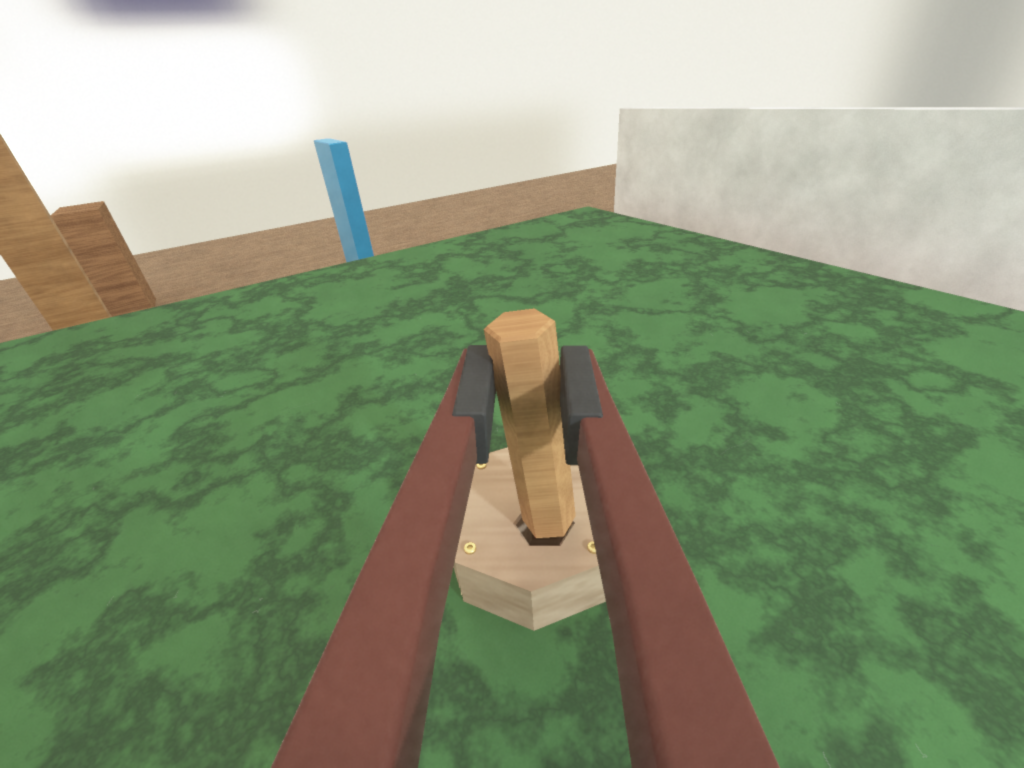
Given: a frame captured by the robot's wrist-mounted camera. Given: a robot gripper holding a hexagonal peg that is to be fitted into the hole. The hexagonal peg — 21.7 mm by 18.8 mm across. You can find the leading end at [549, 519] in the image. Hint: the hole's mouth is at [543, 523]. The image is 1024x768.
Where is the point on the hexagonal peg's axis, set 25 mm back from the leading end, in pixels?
[542, 476]
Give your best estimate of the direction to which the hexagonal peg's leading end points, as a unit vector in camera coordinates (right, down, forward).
[0.15, 0.82, 0.56]
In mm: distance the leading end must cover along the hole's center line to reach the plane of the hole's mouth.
2 mm
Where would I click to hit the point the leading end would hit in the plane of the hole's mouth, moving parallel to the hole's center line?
[549, 523]
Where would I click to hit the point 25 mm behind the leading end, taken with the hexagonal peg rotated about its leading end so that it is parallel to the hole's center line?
[547, 475]
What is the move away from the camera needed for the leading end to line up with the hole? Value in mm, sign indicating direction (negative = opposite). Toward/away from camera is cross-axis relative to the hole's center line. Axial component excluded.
0
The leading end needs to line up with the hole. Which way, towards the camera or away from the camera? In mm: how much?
0 mm
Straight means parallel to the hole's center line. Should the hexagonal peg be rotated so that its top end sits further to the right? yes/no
yes
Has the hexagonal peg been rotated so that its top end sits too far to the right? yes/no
no
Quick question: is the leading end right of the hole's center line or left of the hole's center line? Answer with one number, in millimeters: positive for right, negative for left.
+2
